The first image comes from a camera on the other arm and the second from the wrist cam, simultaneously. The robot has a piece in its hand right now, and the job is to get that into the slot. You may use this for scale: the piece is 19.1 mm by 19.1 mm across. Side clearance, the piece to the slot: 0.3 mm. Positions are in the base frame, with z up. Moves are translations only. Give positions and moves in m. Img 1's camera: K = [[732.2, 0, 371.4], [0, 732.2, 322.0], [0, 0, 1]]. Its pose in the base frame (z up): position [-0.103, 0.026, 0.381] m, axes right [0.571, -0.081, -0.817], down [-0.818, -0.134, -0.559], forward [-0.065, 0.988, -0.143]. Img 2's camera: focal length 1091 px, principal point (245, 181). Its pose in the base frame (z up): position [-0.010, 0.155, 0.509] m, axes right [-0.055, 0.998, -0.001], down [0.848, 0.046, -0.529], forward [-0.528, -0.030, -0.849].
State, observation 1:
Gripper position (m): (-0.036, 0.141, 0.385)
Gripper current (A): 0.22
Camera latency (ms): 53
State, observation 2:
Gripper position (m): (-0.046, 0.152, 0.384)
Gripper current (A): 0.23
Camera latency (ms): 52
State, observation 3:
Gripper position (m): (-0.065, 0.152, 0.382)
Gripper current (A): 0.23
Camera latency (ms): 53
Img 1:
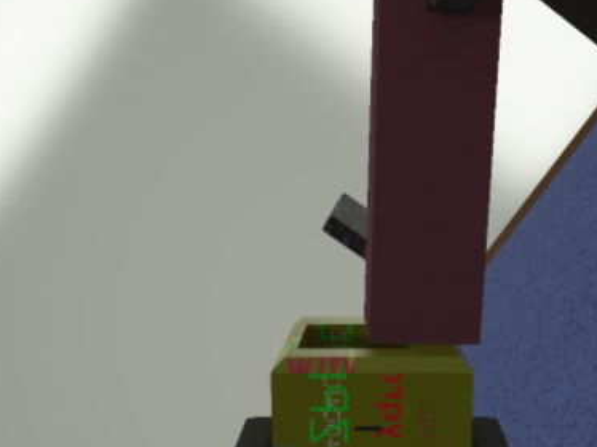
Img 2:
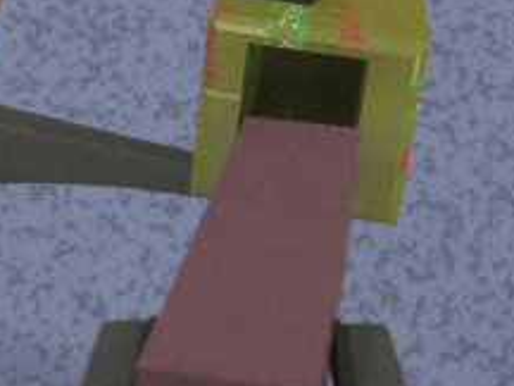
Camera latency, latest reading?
53 ms
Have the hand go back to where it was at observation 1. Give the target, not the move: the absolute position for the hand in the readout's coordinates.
(-0.036, 0.141, 0.385)
